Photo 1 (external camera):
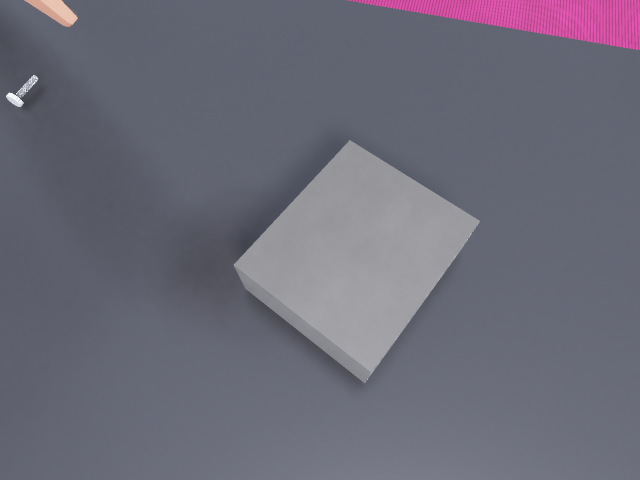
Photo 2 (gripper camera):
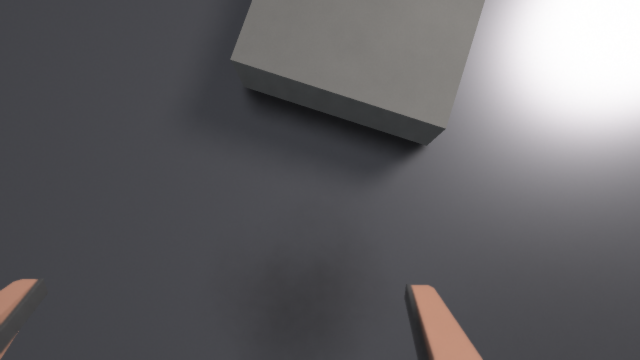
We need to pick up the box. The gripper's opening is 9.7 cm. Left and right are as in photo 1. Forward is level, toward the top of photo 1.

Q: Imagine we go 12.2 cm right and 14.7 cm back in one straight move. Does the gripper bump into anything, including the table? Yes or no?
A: No
